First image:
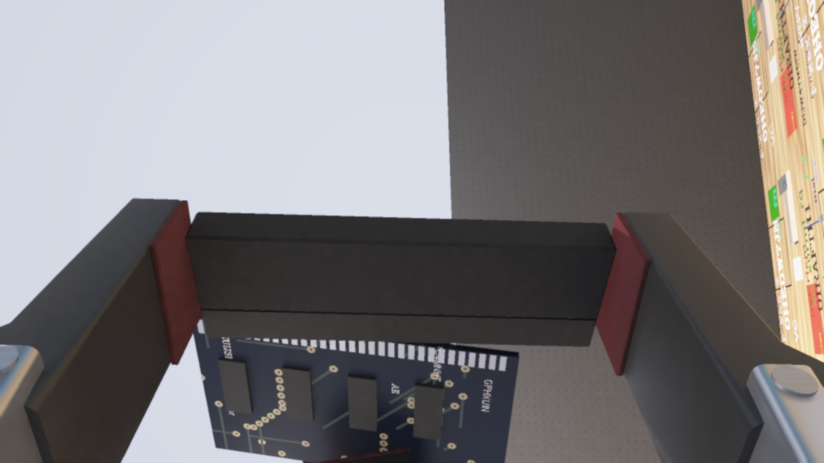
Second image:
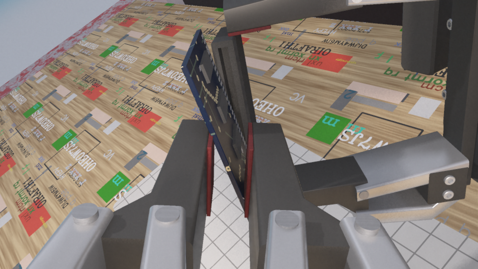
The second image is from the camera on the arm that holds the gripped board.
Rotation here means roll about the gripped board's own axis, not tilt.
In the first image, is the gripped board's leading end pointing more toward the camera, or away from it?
Toward
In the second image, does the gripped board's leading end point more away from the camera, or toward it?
Away
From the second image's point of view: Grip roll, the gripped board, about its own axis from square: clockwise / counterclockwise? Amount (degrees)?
Counterclockwise, 22°
